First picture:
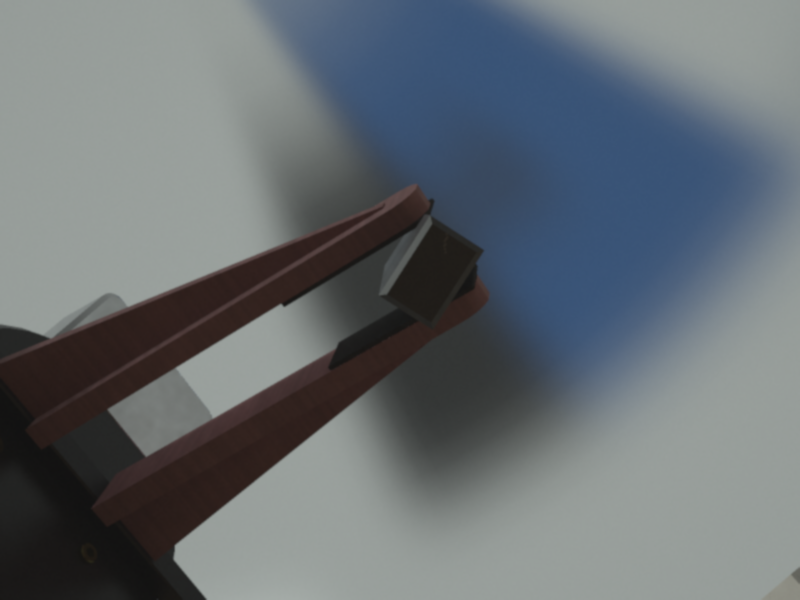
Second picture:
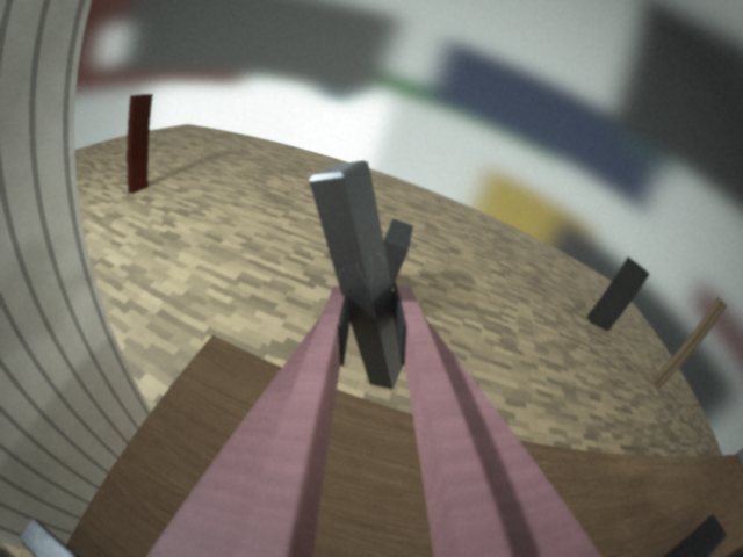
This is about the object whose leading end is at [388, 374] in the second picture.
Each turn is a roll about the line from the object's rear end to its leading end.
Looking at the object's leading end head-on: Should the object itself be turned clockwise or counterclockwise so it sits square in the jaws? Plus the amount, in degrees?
clockwise, 23°
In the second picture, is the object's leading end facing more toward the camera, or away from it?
away
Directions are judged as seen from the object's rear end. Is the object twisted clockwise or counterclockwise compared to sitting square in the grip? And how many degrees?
clockwise, 23°
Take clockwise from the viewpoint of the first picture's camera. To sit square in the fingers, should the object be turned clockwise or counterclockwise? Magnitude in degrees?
clockwise, 23°
